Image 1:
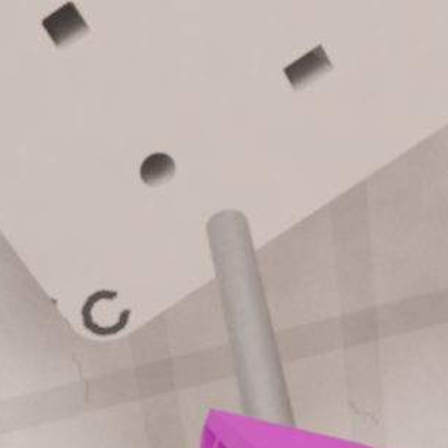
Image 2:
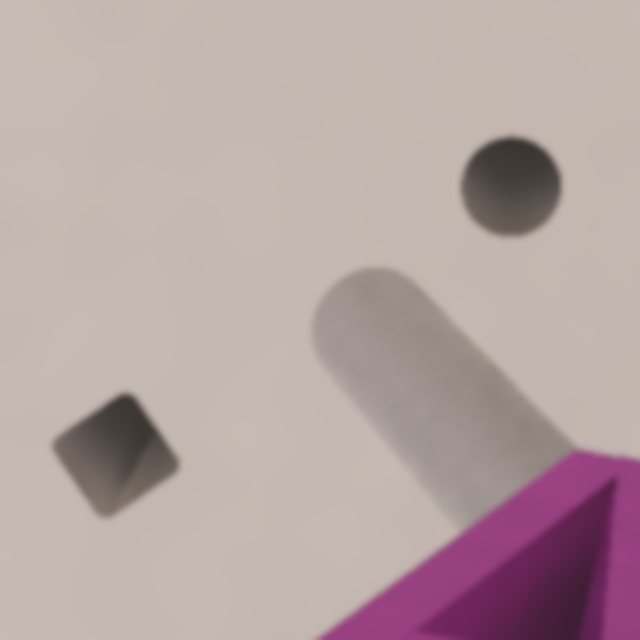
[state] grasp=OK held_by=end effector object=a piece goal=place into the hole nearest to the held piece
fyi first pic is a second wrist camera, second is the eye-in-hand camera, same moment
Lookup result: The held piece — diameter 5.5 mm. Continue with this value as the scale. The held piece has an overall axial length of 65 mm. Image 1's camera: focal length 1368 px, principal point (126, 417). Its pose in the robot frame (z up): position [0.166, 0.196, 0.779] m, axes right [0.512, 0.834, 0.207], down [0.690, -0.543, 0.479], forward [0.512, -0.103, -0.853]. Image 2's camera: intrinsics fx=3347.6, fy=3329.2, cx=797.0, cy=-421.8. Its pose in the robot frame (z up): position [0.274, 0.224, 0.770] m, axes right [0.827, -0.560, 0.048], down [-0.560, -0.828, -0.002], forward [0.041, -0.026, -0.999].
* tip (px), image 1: (226, 224)
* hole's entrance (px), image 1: (157, 170)
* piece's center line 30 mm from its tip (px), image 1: (264, 397)
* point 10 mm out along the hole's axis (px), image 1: (173, 192)
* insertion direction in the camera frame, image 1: [-0.21, -0.48, 0.85]
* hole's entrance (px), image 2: (511, 186)
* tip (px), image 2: (369, 325)
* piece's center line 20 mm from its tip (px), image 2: (503, 474)
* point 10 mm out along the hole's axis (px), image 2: (504, 221)
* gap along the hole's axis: 36.2 mm
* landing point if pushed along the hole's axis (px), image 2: (421, 180)
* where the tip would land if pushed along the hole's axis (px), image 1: (162, 138)
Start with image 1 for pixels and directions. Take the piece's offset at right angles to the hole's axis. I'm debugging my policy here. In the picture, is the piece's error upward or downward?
Upward
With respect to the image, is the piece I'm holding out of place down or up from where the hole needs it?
up
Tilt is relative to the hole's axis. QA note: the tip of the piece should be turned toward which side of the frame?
Left
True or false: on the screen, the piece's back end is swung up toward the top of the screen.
False
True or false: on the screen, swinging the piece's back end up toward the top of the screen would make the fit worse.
False
